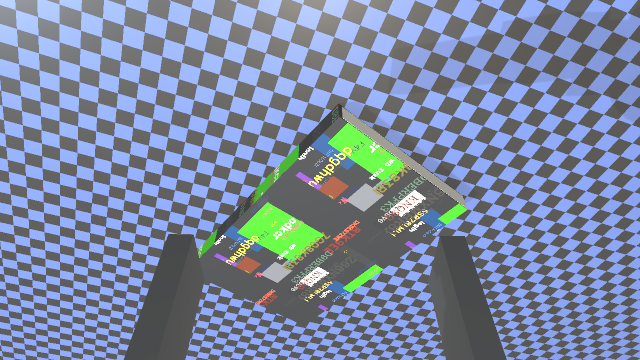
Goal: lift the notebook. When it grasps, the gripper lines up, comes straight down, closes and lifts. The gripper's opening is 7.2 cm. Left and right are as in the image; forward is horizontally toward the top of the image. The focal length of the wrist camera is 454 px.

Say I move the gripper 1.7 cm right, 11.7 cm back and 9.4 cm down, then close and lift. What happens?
A finger hits the notebook on the way in.
